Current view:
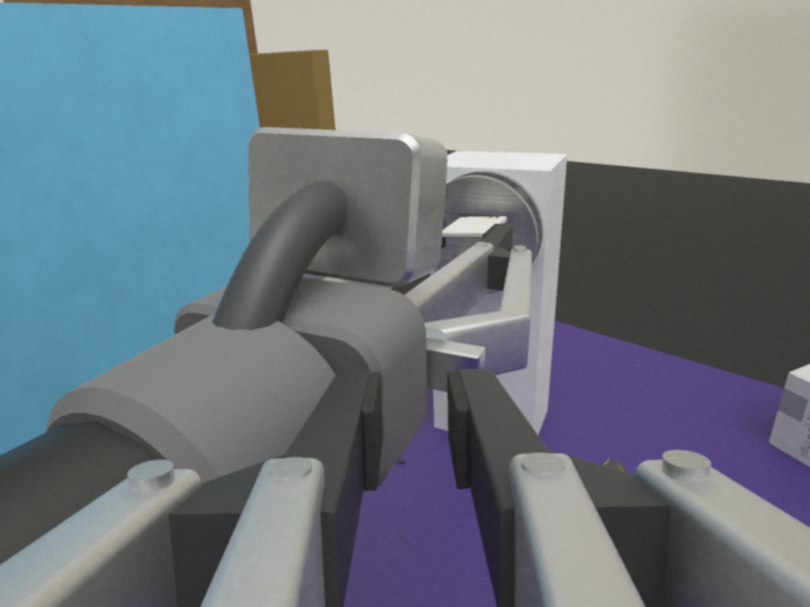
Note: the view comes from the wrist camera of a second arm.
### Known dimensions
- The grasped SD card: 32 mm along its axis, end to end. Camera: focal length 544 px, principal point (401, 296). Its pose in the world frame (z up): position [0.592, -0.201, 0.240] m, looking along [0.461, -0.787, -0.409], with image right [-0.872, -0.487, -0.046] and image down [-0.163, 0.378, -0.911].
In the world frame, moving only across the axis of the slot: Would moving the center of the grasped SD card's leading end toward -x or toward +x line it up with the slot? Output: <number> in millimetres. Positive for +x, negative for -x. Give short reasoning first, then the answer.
Move to the right ≈ -4.4 mm, along [-1.00, -0.07, -0.05]
Move toward the bottom of the picture ≈ 1.7 mm, along [0.05, 0.00, -1.00]
x: -4.4 × -1.0 + 1.7 × 0.05 = 4.5 mm
=> 4.5
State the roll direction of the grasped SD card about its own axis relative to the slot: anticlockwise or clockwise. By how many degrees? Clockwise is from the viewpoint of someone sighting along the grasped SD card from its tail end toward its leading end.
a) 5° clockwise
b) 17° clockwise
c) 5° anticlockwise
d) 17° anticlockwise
c
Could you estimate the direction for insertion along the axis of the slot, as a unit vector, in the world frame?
[0.07, -1.00, 0.00]
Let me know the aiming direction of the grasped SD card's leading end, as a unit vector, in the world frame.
[0.09, -0.99, -0.05]
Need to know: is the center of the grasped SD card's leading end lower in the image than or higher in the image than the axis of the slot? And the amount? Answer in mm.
1.7 mm higher
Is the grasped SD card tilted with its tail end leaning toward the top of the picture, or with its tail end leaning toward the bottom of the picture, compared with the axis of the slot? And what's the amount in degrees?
3° up
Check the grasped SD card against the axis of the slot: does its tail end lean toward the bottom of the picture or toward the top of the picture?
Up
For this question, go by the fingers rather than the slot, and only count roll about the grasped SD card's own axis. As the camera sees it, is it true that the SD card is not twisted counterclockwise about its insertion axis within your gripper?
No
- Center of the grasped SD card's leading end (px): (483, 219)
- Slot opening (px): (479, 217)
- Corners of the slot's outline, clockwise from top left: (456, 212), (502, 216), (502, 222), (456, 218)
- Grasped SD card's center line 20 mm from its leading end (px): (471, 228)
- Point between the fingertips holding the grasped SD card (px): (469, 234)
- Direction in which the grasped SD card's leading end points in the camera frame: [0.41, -0.35, 0.84]
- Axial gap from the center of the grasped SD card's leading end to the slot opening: 6.8 mm
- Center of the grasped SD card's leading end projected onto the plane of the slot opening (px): (487, 215)
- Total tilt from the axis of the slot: 3°
